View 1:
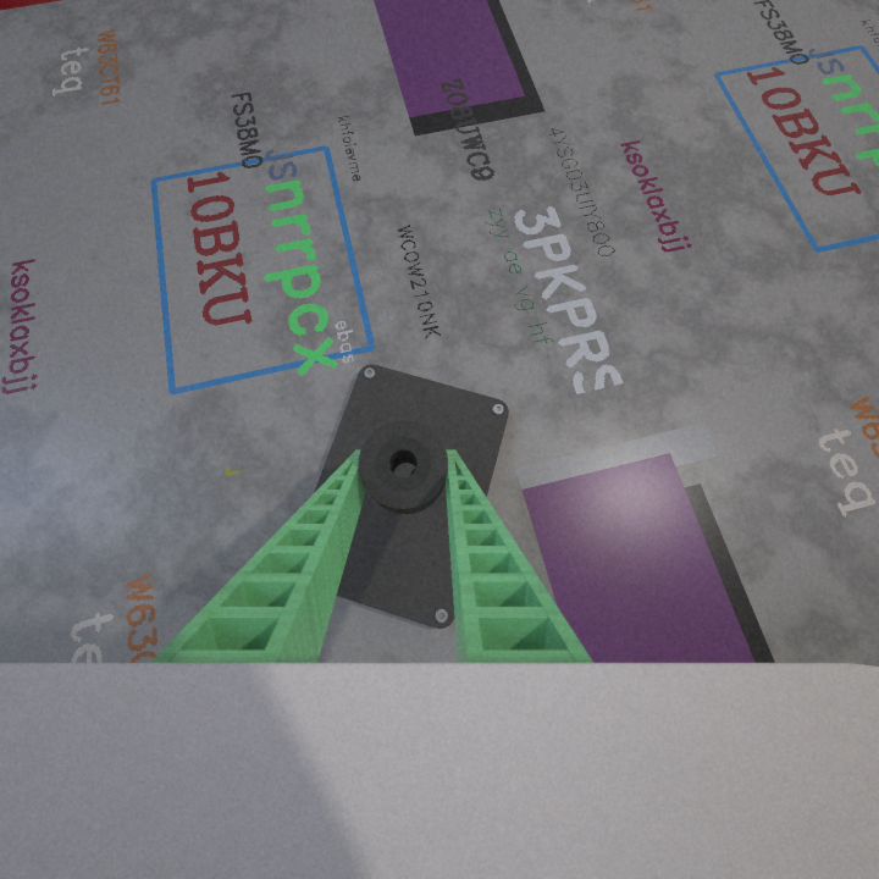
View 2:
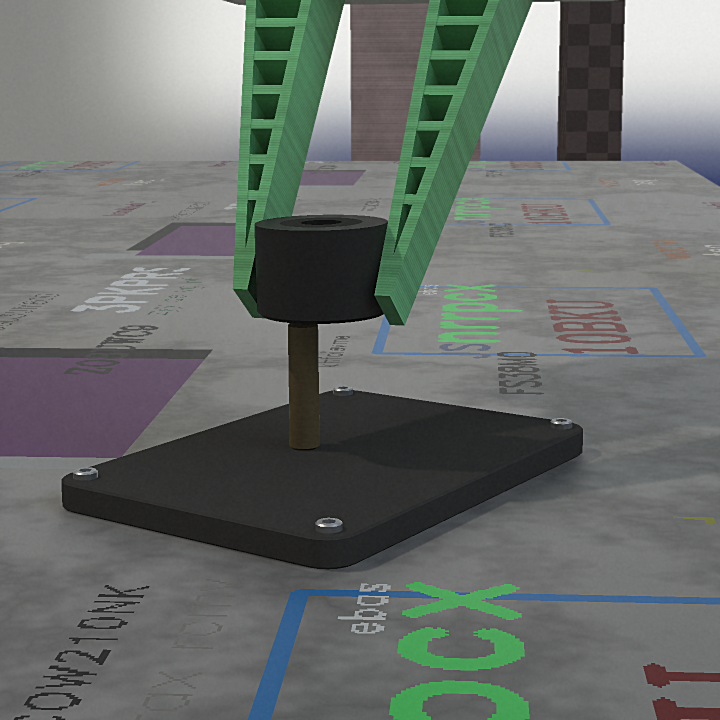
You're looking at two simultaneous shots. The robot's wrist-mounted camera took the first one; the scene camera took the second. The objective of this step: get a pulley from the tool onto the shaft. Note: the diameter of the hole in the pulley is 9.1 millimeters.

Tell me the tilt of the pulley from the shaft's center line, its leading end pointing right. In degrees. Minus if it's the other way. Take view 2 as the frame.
1

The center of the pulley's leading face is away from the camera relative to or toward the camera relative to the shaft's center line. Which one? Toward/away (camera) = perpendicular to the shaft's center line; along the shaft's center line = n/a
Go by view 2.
toward

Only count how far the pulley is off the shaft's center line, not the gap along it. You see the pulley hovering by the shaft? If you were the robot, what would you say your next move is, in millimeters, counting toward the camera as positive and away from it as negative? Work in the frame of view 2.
-1.4 mm

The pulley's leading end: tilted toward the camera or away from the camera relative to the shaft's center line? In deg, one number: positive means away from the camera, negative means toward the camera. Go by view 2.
0

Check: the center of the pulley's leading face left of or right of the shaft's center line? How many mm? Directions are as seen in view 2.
right, 4.5 mm

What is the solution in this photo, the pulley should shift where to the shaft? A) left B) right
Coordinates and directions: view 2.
A
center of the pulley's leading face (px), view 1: (406, 474)
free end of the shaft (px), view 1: (419, 475)
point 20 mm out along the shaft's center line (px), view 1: (417, 464)
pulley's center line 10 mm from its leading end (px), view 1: (404, 469)
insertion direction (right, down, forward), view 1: [0.00, 0.25, 0.97]
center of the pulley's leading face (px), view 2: (323, 312)
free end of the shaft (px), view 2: (302, 322)
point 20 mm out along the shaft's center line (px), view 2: (301, 232)
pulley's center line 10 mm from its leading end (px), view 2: (322, 267)
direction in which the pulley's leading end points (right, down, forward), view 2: [0.02, 0.98, 0.20]
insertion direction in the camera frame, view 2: [0.01, 0.98, 0.20]
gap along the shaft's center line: 2.5 mm
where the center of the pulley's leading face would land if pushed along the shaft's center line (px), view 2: (323, 323)
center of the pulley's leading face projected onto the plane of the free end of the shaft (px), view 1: (406, 476)

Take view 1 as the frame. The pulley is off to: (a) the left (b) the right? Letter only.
a

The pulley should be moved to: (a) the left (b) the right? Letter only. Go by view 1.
b

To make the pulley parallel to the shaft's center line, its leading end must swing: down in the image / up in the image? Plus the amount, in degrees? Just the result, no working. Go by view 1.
0°
